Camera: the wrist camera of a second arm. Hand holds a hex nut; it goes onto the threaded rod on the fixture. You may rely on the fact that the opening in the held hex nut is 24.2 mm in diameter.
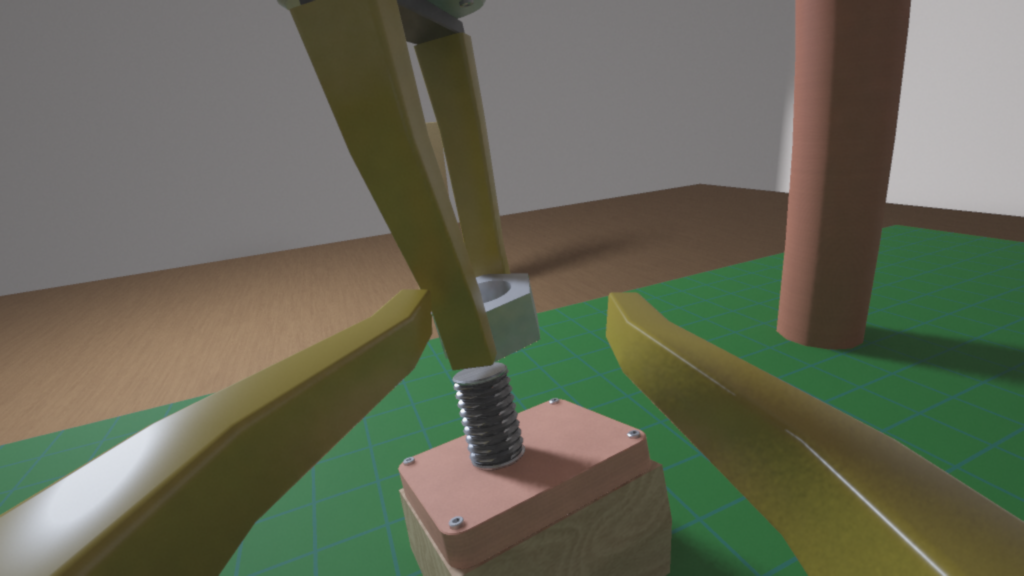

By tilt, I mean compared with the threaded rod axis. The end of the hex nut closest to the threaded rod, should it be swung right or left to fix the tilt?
It should be swung left.
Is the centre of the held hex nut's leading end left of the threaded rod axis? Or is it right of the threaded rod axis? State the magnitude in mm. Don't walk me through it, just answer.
8.8 mm right
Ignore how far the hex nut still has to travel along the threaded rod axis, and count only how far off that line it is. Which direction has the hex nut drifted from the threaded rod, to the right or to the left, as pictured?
It has drifted to the right.
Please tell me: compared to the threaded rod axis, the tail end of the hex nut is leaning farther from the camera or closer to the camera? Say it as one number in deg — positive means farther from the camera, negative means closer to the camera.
-14
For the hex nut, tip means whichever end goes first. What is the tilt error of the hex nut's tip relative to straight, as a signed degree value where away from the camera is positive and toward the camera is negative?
+14°
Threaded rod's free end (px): (479, 371)
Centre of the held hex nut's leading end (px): (493, 336)
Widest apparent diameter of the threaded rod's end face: 53 px
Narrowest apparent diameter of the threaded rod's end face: 14 px
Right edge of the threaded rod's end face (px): (505, 365)
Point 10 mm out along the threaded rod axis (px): (474, 348)
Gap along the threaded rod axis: 12.5 mm
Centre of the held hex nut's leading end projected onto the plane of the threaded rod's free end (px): (500, 365)
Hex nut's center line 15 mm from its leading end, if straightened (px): (486, 302)
